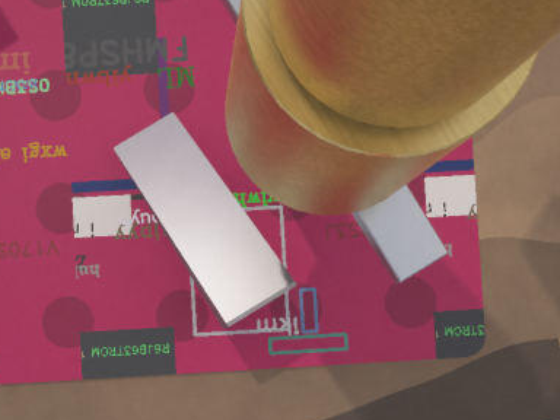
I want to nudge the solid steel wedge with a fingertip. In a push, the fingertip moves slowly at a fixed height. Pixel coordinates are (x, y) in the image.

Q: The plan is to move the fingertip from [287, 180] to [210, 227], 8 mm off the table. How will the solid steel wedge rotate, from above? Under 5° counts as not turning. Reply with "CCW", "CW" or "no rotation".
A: CCW
